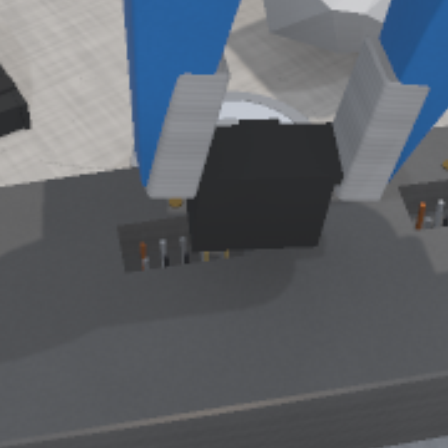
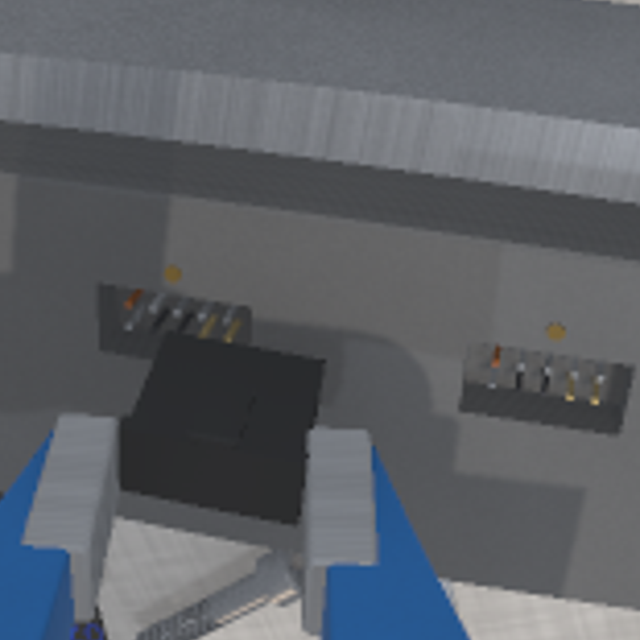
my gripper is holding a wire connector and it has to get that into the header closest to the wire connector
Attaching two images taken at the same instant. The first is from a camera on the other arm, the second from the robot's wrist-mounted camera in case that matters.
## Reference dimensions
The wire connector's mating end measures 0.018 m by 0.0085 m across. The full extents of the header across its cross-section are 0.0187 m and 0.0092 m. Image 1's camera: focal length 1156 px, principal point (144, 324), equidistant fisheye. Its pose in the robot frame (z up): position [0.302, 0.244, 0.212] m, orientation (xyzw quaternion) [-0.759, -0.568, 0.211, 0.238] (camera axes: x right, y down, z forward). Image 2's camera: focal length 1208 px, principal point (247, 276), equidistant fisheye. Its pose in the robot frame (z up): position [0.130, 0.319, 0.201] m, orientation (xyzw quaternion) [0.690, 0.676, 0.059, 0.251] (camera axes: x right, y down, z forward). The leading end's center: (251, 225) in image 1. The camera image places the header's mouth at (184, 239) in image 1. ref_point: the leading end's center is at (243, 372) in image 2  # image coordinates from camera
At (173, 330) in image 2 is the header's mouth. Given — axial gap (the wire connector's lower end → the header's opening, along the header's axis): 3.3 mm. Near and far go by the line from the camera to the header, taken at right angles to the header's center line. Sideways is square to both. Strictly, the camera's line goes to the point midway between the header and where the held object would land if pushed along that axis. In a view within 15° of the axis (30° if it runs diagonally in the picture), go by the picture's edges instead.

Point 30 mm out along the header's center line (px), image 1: (178, 84)
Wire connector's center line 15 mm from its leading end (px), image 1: (263, 162)
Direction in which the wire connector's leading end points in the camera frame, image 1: [-0.03, 0.49, 0.87]
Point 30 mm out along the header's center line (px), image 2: (77, 474)
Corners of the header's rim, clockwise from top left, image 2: (97, 282), (252, 307), (249, 377), (98, 351)
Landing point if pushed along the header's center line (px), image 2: (250, 358)
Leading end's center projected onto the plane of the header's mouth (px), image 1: (250, 241)
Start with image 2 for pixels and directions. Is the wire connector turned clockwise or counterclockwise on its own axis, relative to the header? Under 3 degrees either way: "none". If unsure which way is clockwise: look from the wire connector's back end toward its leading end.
Clockwise
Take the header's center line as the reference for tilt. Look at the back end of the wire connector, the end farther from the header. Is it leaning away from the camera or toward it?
Away
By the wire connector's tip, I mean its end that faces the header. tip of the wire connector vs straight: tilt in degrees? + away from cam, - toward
-6°
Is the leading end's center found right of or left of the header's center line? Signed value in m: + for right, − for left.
0.0095
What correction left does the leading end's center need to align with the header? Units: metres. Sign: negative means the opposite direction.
0.0095
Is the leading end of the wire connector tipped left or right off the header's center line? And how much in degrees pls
Left, 7 degrees
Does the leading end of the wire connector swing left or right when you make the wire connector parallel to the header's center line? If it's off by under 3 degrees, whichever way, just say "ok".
Right
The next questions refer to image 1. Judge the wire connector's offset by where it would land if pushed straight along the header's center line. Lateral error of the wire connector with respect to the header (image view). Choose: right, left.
Right
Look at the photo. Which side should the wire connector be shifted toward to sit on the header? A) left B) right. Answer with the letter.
A
